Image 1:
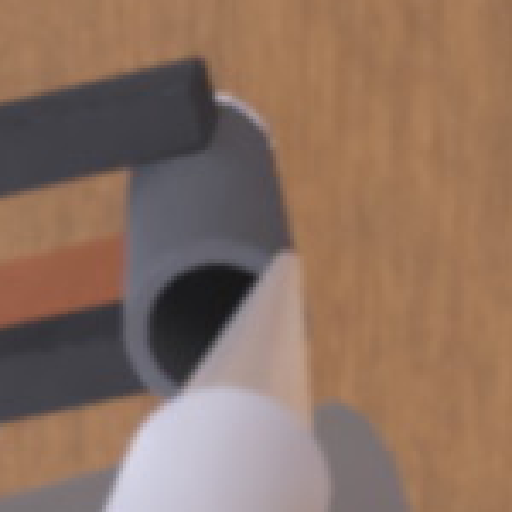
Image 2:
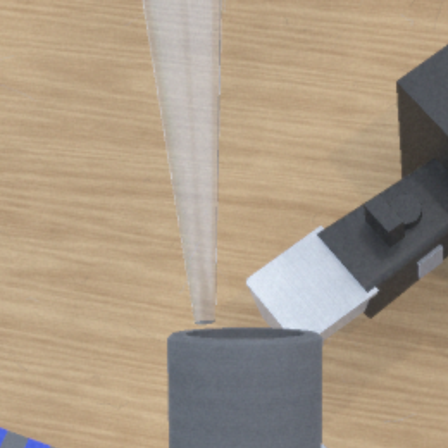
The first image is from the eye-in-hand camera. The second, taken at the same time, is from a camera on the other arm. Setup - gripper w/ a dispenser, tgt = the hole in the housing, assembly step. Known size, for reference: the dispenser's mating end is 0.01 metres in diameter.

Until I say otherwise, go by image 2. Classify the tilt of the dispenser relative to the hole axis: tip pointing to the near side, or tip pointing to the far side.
far side
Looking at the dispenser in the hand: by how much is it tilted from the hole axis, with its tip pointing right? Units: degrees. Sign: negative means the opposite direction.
3
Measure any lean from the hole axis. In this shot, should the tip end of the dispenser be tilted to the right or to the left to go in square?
It should be tilted to the left.
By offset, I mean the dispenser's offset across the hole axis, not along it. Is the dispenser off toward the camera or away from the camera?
away from the camera
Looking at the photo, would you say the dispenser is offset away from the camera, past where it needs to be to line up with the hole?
Yes
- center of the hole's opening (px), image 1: (216, 330)
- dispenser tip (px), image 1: (287, 264)
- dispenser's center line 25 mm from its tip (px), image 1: (259, 366)
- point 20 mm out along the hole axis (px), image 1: (225, 422)
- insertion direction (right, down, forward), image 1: [-0.02, -0.33, 0.94]
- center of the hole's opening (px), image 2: (244, 333)
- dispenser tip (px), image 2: (204, 322)
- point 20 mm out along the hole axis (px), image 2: (243, 100)
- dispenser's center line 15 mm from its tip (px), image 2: (193, 159)
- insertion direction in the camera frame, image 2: [0.00, 0.98, 0.22]
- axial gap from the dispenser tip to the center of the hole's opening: 0.05 cm
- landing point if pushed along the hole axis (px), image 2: (204, 327)
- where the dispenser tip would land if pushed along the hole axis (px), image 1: (287, 262)
